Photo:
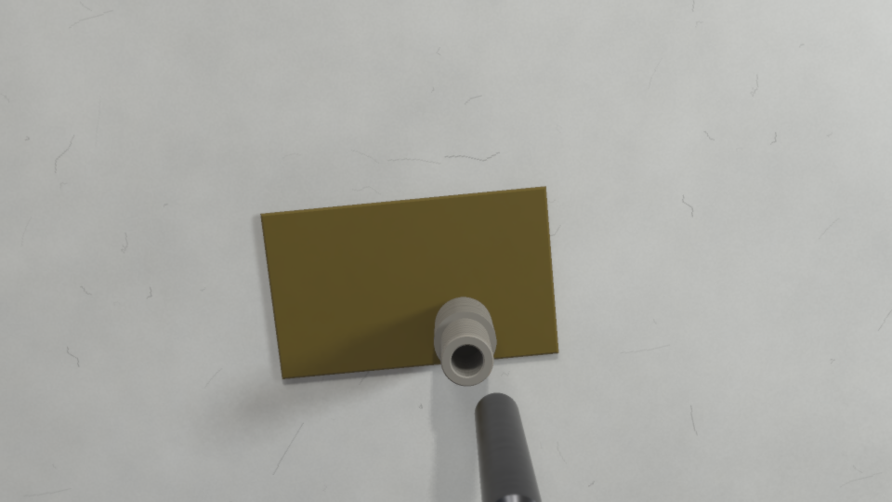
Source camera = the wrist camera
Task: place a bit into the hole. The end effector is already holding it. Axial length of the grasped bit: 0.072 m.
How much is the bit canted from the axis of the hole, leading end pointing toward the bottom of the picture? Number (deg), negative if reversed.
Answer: 0

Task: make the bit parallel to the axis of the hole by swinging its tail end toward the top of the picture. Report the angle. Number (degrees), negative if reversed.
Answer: 0

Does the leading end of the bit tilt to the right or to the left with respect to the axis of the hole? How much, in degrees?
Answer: Right, 1°

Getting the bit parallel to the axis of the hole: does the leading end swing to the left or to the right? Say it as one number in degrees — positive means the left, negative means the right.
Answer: 1

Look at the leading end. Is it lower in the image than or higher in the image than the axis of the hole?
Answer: Higher

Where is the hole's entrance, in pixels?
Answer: (467, 361)

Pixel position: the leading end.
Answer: (496, 412)

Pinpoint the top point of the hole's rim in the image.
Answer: (467, 345)

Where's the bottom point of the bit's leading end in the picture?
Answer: (496, 429)

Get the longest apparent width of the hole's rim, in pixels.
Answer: 32 px

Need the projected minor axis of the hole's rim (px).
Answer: 31 px

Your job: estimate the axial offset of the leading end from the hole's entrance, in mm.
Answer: 87.2 mm

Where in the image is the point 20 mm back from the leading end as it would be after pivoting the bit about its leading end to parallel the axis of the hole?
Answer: (508, 473)

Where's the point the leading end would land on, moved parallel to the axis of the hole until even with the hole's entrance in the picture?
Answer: (473, 292)
